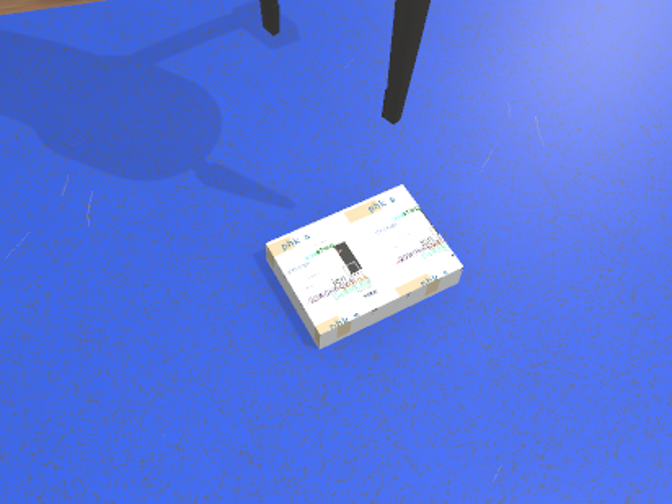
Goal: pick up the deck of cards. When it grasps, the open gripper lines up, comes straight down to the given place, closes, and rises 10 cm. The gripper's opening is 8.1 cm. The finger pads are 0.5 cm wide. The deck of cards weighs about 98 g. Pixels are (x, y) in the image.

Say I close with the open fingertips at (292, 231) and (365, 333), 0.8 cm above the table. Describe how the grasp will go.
It's held firmly, and lifts cleanly.
